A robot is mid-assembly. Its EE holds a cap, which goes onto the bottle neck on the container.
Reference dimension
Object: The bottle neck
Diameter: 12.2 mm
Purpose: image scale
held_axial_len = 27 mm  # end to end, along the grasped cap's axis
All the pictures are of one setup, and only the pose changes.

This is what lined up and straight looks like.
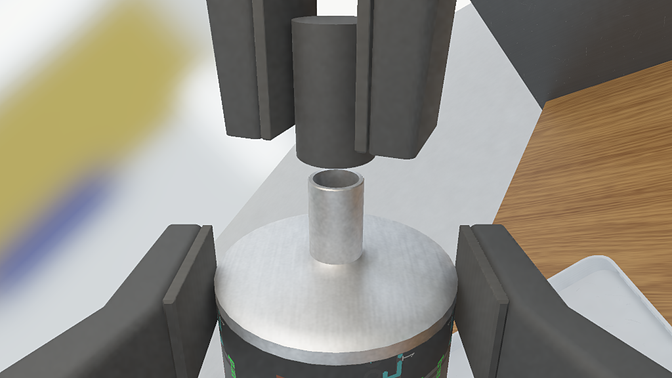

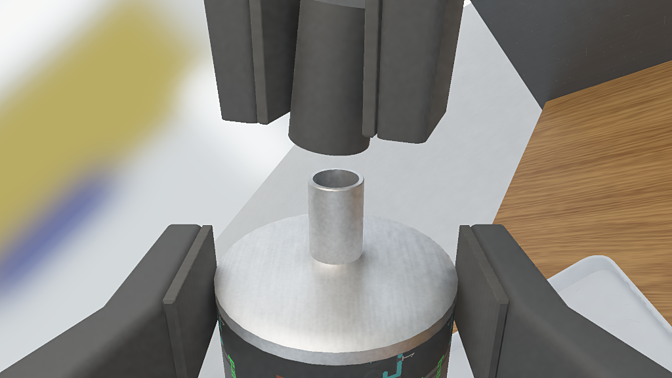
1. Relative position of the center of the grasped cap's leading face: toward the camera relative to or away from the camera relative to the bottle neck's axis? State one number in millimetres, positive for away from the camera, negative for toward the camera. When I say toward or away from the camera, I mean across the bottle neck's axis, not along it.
-1
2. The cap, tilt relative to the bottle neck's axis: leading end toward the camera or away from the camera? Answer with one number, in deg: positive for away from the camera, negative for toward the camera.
3
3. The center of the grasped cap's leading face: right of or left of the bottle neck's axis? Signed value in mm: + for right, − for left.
-1
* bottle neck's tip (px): (335, 178)

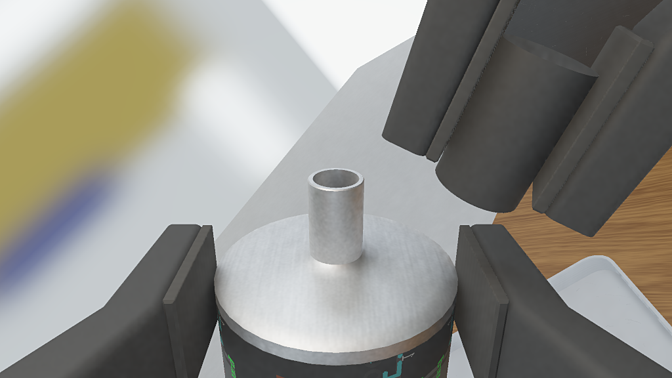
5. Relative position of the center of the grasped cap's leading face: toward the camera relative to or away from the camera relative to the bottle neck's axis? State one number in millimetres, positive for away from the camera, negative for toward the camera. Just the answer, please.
-7
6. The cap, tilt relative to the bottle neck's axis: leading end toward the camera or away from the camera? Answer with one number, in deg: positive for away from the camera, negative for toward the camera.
4
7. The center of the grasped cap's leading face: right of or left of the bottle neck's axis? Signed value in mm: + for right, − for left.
28
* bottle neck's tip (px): (335, 178)

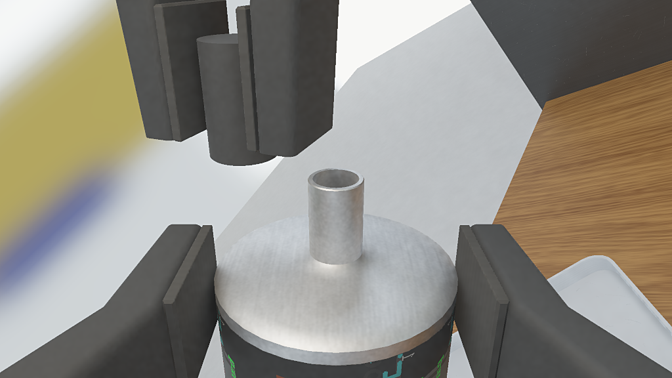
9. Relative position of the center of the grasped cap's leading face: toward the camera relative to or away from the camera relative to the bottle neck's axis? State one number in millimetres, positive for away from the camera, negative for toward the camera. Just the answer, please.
17
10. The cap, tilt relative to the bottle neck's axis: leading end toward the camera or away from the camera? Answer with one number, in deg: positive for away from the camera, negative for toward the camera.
0
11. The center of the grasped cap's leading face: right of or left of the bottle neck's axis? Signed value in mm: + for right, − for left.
-20
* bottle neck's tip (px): (335, 178)

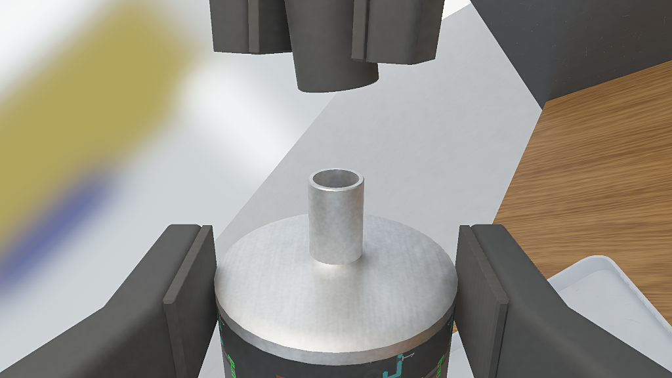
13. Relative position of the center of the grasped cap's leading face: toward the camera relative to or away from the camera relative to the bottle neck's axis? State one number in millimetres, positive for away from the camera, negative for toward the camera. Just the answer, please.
3
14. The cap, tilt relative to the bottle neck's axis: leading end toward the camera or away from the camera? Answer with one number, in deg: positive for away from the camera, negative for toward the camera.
-3
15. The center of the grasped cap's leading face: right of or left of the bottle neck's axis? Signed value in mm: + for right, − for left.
0
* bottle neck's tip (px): (335, 178)

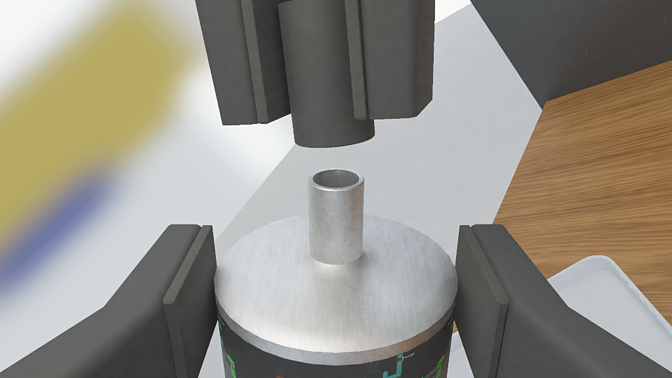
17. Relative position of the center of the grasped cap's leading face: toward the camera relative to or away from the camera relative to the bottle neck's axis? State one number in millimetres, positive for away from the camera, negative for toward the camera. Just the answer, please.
0
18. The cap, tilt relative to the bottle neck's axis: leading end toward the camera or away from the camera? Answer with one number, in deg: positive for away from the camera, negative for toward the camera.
-7
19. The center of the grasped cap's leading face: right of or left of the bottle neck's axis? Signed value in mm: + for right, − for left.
0
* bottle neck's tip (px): (335, 178)

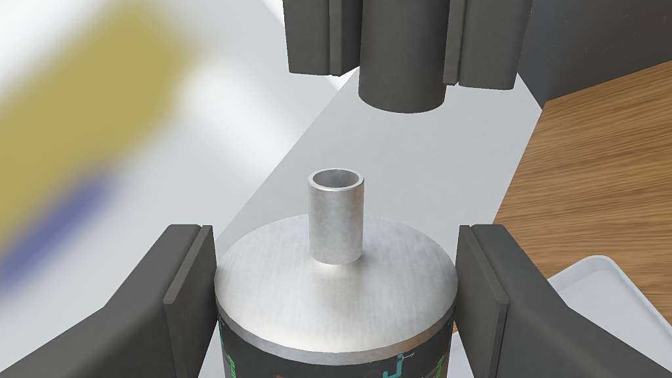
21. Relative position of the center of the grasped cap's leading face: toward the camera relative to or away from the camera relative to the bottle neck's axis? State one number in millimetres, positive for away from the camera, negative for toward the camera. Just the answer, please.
-2
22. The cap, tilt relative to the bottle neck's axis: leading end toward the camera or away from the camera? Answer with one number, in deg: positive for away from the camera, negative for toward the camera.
9
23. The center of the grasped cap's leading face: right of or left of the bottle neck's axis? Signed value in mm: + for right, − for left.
13
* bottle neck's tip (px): (335, 178)

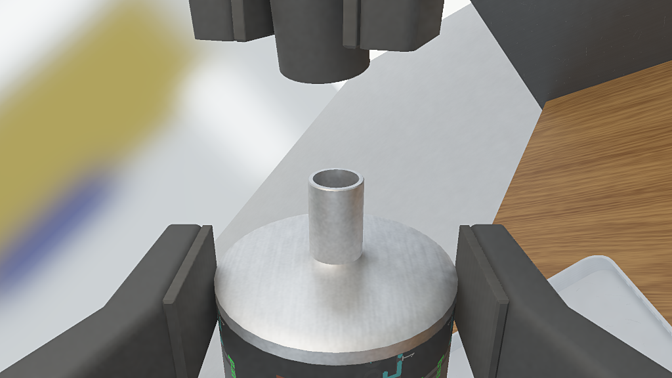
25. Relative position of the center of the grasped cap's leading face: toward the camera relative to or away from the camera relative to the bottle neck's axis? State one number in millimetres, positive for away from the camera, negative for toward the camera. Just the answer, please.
-5
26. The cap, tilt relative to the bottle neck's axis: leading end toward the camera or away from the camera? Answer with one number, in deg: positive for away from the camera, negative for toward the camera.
11
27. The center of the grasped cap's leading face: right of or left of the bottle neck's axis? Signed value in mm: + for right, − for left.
-2
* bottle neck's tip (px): (335, 178)
